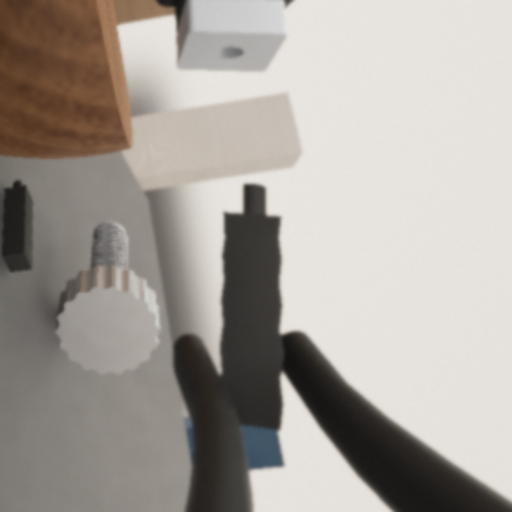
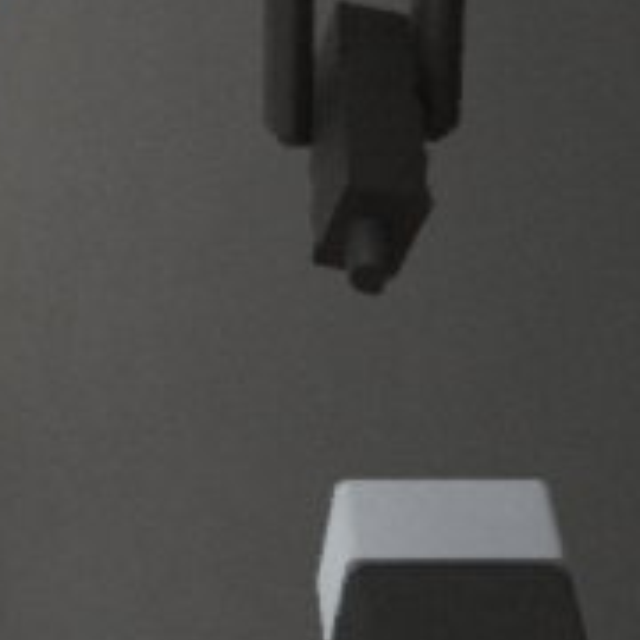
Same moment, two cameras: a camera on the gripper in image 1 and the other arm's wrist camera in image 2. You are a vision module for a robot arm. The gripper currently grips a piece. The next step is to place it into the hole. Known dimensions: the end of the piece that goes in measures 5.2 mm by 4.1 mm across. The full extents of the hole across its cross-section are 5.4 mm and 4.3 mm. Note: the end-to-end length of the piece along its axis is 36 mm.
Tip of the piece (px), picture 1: [251, 186]
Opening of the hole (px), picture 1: [229, 52]
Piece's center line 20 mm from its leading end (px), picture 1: [250, 310]
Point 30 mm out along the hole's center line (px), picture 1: [240, 210]
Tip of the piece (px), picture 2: [374, 278]
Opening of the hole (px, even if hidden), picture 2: [427, 536]
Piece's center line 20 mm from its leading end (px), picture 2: [364, 139]
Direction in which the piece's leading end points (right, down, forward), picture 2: [-0.09, 0.66, -0.74]
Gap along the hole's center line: 27 mm
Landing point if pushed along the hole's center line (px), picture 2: [416, 516]
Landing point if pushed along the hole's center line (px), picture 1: [240, 45]
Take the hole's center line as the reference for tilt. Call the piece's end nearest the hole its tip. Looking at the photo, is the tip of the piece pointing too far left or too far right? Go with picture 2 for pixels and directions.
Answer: It's pointing too far left.
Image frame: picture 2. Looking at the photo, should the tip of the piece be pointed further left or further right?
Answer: It should be pointed further right.
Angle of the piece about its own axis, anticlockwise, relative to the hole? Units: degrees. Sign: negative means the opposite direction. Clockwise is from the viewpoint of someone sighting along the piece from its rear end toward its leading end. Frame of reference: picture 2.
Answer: +11
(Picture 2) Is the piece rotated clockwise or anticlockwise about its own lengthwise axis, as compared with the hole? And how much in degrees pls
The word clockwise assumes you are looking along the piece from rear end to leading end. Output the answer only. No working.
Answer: Anticlockwise, 11°
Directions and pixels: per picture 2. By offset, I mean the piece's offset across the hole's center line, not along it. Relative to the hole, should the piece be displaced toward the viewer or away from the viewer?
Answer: Away from the viewer
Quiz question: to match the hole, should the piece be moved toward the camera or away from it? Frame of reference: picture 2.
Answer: Away from it
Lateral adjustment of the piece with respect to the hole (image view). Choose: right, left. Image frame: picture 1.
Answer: Left
